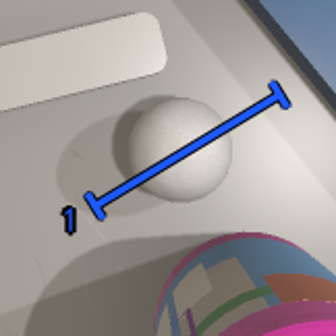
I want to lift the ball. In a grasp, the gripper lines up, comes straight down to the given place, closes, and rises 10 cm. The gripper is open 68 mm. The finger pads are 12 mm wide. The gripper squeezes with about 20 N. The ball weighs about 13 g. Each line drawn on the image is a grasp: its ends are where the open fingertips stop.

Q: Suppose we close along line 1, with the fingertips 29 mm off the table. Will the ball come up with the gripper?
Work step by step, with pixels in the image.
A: Open fingertips: [95, 206] and [279, 94]
Way in: clear.
The fingers overlap it by 5 mm from their tips.
They meet a corner or a slope.
That's too steep for friction to hold.
Answer: No
